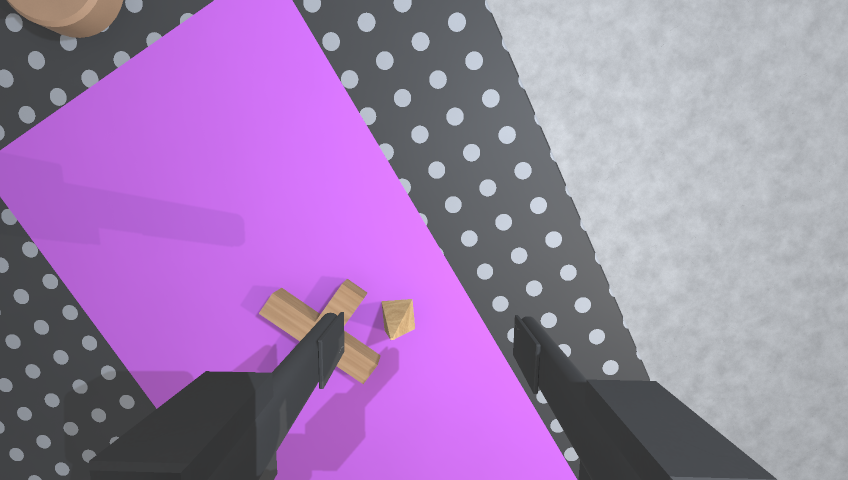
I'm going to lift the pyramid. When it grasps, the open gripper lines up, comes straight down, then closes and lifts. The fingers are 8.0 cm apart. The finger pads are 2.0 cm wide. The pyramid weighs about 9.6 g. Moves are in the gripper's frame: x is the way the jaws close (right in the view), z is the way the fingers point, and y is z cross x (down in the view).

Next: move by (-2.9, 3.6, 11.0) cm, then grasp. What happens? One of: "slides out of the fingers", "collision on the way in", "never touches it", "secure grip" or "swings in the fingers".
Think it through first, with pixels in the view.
Open fingertips: (344, 318) and (441, 320)
Their height above the table: 3.6 cm
Way in: clear.
The fingers overlap it by 1.6 cm from their tips.
Width at the pads: 0.9 cm
Once gripped, the pads press on it about 15° from head-on.
Weight: about 9.6 g
Center of mass: (396, 320), 0.2 cm horizontally from the middle of where it's gripped
The pads can hold that.
Answer: secure grip

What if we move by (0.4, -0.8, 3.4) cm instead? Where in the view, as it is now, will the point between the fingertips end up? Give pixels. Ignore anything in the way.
(436, 295)

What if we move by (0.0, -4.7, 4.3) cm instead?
(430, 226)

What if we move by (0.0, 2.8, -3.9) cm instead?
(426, 450)

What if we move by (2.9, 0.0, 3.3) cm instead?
(479, 310)

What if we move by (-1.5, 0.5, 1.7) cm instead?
(399, 328)

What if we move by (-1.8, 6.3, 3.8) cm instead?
(397, 406)

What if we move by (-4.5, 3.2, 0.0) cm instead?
(336, 395)

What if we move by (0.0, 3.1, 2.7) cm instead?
(428, 366)
